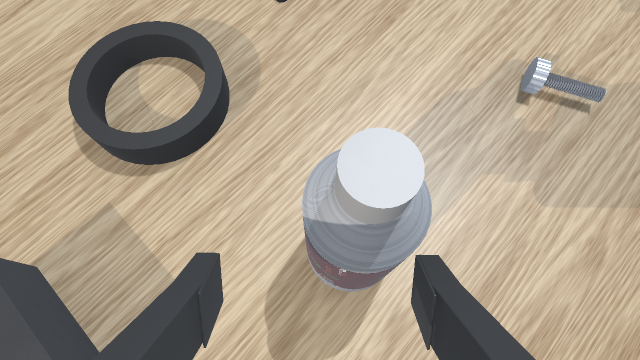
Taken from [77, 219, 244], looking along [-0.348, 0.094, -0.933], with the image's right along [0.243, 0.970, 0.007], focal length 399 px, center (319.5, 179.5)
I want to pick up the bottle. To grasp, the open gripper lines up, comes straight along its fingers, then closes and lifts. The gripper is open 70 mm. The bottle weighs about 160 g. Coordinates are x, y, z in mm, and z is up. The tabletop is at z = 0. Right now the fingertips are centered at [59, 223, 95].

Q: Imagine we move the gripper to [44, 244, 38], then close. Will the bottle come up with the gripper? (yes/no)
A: yes

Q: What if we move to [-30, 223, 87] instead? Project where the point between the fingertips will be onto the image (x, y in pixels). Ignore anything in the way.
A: [271, 89]

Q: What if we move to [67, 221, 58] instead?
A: [315, 309]

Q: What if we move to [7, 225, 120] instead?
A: [286, 121]
